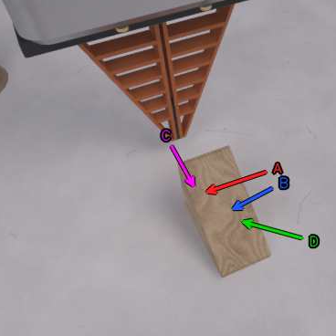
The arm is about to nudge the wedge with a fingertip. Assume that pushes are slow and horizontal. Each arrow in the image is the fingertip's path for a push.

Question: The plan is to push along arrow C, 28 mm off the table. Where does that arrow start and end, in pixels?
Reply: From (171, 146) to (193, 185)

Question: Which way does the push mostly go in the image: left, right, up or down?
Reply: down

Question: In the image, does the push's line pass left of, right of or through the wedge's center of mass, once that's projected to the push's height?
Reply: Left of it

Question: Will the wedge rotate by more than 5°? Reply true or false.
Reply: true
